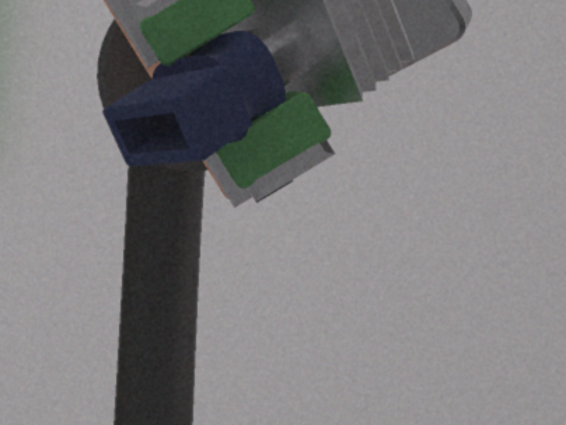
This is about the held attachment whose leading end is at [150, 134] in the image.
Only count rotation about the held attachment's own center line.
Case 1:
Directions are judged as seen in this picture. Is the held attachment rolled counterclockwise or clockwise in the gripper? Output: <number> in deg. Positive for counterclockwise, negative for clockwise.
-13

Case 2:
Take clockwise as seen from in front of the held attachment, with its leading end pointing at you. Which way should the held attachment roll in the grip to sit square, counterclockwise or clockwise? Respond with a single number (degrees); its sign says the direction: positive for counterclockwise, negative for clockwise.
13

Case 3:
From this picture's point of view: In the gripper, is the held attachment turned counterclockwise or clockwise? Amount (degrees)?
13° clockwise
